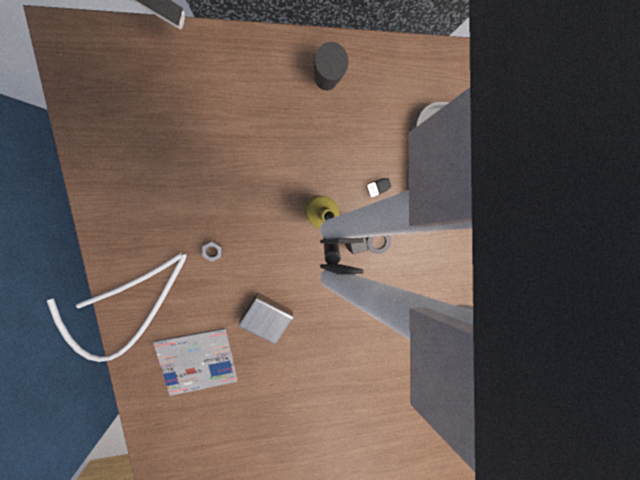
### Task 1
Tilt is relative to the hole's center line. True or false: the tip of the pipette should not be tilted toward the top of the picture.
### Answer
True
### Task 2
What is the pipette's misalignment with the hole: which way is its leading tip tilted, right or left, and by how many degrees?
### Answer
Right, 6.9 degrees
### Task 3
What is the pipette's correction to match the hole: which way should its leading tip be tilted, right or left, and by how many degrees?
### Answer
Left, 6.9 degrees
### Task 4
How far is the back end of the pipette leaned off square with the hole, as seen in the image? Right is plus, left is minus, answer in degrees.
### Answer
-6.9°
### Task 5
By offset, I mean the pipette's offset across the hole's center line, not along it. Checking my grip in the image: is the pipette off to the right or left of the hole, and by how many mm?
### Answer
Left, 2.6 mm
